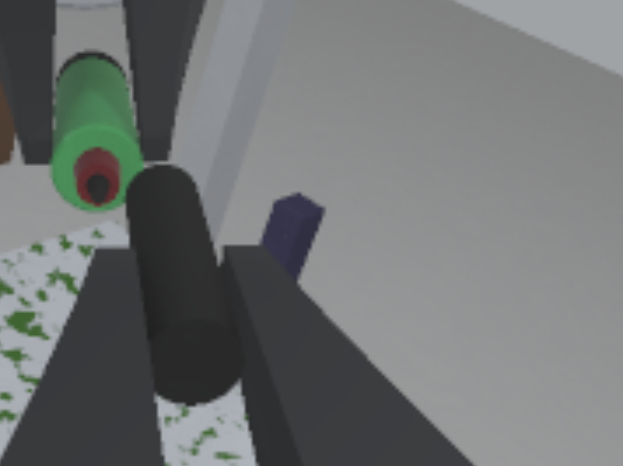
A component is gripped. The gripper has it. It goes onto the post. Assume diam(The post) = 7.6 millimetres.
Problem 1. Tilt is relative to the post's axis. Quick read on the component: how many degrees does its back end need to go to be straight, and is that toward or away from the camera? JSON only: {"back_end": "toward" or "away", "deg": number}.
{"back_end": "toward", "deg": 3.3}
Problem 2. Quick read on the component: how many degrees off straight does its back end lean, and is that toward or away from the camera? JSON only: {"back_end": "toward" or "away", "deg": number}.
{"back_end": "away", "deg": 3.3}
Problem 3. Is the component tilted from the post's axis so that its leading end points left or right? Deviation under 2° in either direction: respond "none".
none
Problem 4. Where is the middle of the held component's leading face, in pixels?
(161, 197)
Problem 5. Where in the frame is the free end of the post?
(98, 196)
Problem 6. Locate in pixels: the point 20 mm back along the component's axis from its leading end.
(173, 259)
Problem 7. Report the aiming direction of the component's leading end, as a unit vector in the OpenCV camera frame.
[-0.04, -0.43, 0.90]
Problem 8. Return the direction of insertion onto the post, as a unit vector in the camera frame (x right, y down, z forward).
[-0.04, -0.38, 0.93]
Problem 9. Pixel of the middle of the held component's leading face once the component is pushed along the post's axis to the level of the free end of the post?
(159, 190)
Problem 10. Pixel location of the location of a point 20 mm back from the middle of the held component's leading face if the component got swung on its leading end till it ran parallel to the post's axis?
(174, 251)
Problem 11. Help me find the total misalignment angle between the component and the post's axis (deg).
3.3
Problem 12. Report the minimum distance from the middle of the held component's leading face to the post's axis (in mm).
9
